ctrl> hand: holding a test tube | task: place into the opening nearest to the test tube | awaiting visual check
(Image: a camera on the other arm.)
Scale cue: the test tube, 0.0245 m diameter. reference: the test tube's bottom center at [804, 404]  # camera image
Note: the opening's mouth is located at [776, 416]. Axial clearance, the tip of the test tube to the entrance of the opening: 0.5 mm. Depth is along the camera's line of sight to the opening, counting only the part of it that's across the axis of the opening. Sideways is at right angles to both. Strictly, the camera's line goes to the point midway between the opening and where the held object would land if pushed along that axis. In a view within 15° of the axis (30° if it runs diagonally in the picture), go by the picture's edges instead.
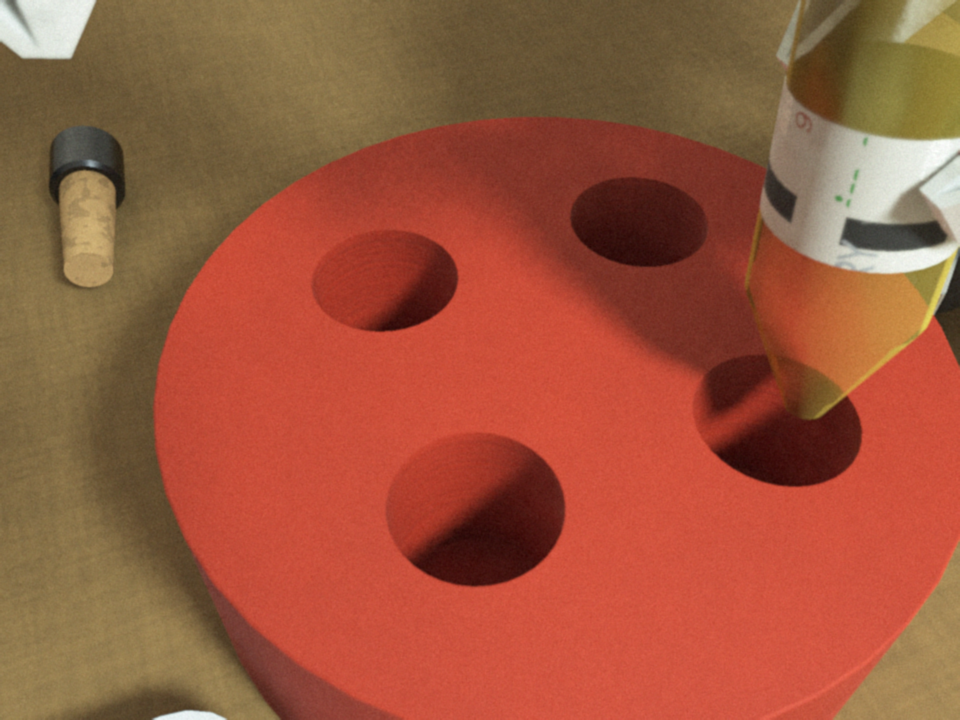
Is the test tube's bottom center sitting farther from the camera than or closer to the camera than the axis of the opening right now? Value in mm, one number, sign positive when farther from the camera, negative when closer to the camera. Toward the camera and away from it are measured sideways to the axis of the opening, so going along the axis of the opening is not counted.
+3.9
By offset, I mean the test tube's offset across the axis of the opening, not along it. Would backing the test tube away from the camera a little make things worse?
Yes
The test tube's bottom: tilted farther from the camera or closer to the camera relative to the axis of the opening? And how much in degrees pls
4° closer
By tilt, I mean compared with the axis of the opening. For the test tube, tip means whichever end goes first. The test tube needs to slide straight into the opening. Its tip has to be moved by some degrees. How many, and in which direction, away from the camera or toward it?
4 degrees, away from the camera.
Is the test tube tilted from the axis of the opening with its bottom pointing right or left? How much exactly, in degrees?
5° right
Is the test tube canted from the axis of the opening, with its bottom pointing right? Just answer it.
Yes
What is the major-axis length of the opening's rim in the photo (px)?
174
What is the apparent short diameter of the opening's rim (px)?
125
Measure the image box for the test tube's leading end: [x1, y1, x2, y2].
[783, 390, 825, 419]
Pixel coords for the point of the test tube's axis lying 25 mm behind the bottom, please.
[841, 275]
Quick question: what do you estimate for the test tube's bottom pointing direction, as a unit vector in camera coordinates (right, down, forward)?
[0.04, 0.73, 0.68]
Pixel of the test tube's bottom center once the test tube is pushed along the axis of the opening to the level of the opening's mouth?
[803, 406]
